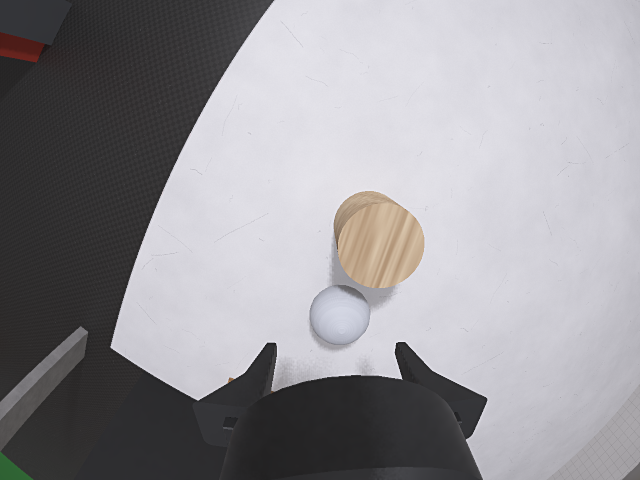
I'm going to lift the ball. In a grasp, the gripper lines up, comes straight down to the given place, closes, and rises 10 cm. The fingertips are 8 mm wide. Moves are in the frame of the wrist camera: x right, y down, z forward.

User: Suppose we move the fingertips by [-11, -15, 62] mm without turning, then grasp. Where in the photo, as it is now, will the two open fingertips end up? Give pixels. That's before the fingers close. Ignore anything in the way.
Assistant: [272, 297] and [359, 298]

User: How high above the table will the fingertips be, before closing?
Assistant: 30 mm

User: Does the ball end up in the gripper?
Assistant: No

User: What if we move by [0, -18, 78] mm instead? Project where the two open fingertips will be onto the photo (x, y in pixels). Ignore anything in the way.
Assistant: [290, 290] and [372, 291]

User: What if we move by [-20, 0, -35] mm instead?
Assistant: [219, 373] and [367, 377]

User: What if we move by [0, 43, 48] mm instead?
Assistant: [288, 382] and [376, 381]

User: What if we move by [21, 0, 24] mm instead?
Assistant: [318, 335] and [419, 332]
